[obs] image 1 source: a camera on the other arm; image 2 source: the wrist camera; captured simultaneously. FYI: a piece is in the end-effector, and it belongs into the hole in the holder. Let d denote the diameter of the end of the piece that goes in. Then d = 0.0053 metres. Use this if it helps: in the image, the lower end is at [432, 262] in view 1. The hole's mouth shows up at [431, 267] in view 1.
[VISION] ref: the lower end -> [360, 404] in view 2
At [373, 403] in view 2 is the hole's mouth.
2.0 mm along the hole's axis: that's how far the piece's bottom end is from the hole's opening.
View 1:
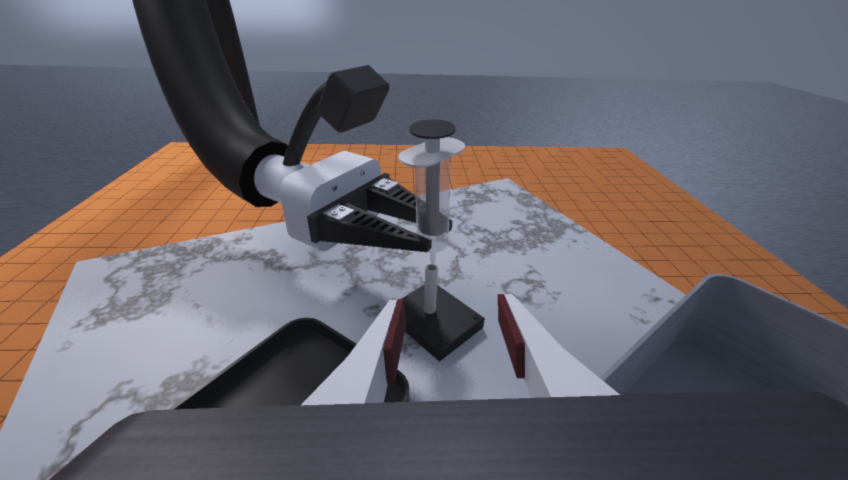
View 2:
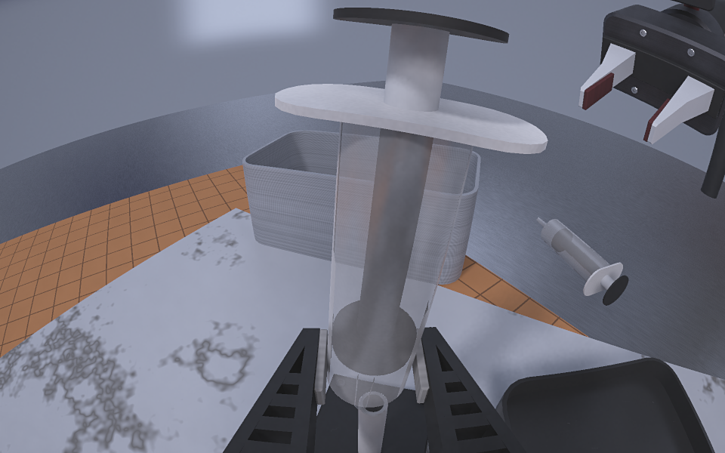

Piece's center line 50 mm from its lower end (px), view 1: [432, 209]
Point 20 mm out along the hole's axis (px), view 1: [432, 247]
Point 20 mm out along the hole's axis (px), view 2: [375, 371]
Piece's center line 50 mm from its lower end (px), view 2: [380, 301]
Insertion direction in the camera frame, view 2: [0.00, 0.86, 0.52]
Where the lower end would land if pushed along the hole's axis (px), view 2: [360, 407]
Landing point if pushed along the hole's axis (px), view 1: [432, 264]

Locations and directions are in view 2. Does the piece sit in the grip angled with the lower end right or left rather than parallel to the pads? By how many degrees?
Left, 5°

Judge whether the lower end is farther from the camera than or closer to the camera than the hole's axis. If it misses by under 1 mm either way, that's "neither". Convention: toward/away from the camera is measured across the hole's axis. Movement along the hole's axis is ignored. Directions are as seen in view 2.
Closer

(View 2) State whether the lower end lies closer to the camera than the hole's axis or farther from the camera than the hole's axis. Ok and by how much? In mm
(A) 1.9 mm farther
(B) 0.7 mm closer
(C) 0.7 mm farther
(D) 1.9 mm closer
D

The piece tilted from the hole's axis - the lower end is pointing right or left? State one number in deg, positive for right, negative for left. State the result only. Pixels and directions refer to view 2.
-5

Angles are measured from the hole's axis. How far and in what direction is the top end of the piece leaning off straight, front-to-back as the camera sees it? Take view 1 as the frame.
4° toward the camera

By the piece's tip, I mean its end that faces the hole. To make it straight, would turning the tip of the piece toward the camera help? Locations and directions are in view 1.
Yes
